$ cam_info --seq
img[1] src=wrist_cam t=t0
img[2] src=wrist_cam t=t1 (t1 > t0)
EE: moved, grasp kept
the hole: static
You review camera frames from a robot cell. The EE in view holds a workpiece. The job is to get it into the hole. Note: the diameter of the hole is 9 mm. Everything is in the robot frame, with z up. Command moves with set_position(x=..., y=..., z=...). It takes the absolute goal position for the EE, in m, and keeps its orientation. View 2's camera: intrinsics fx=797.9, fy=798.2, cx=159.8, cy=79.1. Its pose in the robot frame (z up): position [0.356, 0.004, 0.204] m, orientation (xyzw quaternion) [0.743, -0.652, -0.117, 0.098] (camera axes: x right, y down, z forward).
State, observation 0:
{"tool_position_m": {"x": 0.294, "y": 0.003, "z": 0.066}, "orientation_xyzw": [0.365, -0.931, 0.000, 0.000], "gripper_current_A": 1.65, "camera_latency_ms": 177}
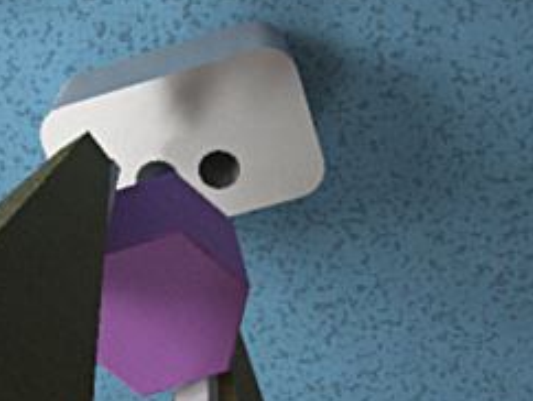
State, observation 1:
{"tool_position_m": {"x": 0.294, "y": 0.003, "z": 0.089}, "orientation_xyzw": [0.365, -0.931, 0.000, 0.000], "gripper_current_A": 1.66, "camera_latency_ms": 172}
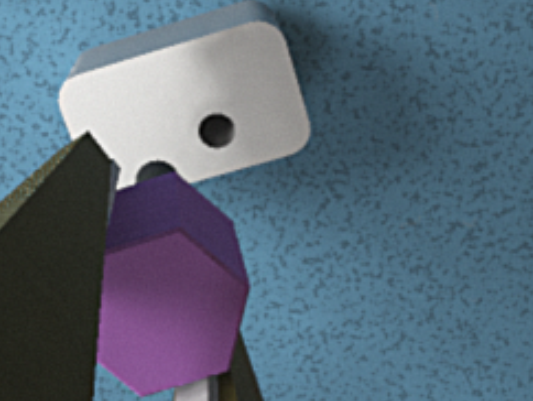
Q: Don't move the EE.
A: set_position(x=0.294, y=0.003, z=0.089)
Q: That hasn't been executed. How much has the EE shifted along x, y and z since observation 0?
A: {"x": 0.000, "y": 0.000, "z": 0.023}
